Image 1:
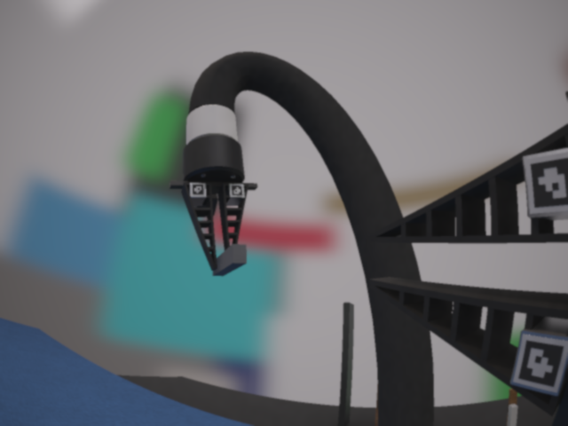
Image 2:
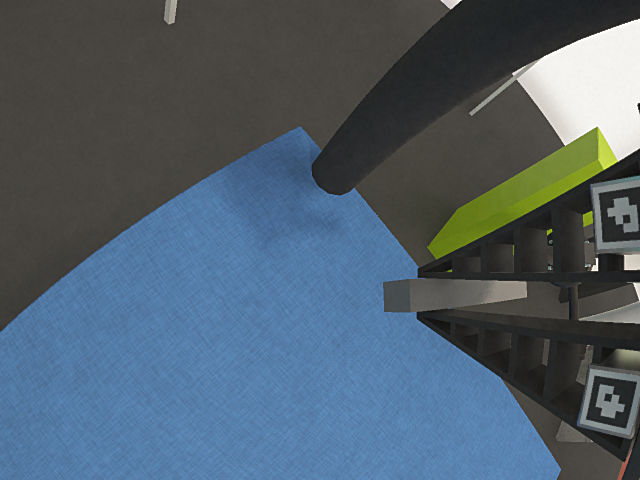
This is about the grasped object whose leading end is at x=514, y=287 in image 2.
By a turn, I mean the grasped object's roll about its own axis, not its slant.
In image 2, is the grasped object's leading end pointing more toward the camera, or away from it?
Away

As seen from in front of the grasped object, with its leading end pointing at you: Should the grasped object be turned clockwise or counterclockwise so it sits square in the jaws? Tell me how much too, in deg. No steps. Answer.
6° counterclockwise
